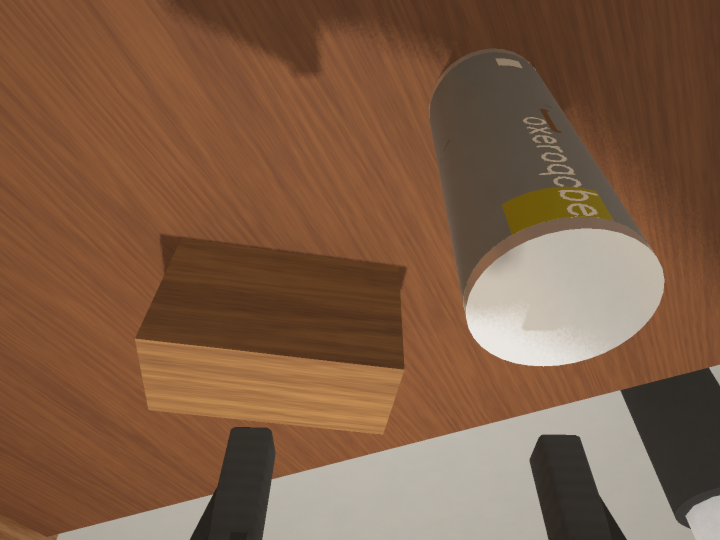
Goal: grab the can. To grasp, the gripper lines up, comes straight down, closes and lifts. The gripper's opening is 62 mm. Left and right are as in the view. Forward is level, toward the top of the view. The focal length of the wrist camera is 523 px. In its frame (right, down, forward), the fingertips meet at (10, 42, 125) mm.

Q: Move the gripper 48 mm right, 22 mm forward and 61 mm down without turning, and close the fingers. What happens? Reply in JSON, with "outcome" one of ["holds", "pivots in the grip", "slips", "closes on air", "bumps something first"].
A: {"outcome": "holds"}
